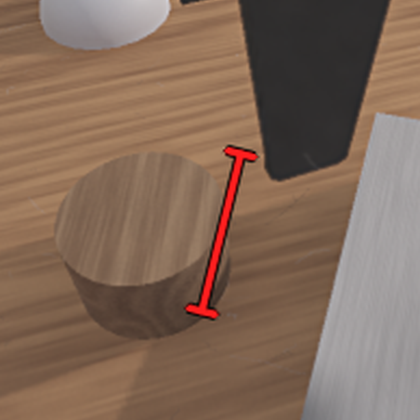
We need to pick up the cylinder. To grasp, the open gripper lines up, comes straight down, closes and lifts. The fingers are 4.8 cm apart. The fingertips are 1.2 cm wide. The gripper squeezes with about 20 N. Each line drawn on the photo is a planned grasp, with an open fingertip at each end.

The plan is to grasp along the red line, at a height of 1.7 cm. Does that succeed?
No.
